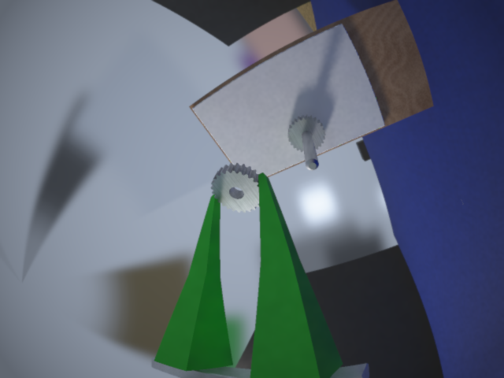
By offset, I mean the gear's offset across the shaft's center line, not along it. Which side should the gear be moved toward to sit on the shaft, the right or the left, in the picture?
right
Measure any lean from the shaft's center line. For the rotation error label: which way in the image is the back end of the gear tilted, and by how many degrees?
Left, 4°
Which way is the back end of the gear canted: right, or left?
It's canted left.
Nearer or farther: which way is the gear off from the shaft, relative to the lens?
Farther
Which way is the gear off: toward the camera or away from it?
Away from the camera, 8.7 mm.
